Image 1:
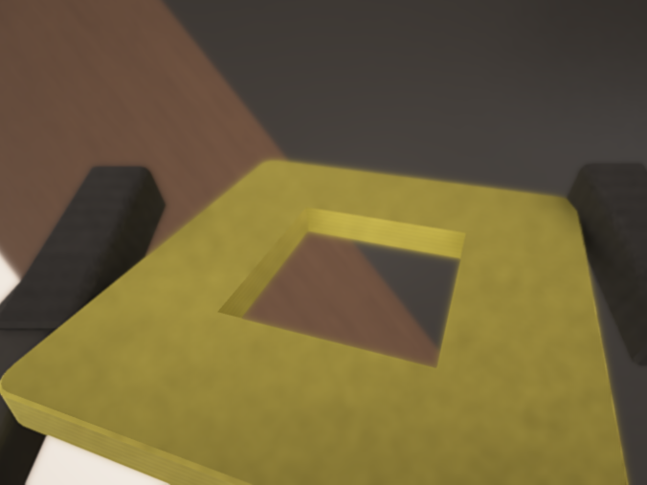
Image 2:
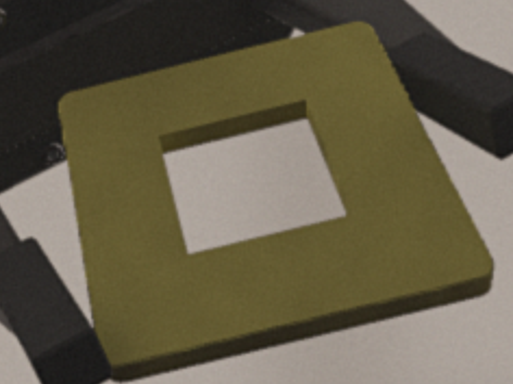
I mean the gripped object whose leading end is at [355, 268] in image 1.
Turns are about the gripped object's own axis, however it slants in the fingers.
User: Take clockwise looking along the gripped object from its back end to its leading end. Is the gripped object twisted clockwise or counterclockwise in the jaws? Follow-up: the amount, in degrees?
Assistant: Counterclockwise, 18°
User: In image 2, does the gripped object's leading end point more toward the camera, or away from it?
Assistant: Toward
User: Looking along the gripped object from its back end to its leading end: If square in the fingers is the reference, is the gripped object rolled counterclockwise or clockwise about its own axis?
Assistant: Counterclockwise
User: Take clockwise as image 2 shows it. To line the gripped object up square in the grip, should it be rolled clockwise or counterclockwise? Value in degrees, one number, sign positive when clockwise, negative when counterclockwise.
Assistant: -18
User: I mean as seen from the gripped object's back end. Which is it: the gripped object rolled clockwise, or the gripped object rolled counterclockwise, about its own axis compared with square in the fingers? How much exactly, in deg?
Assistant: Counterclockwise, 18°
